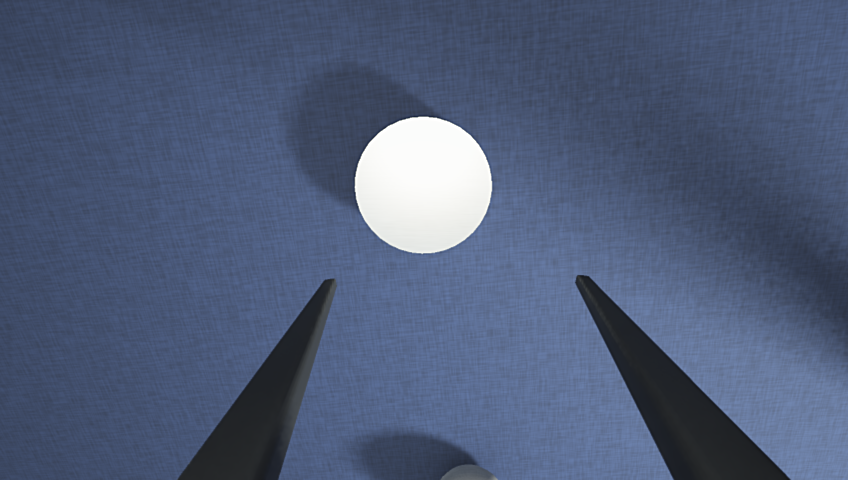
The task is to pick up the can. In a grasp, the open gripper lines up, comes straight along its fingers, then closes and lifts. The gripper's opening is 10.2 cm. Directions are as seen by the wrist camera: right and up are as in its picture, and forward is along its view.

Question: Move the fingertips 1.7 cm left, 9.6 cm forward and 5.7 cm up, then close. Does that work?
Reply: Yes

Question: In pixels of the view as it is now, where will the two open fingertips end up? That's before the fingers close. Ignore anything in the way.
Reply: (344, 183) and (493, 180)
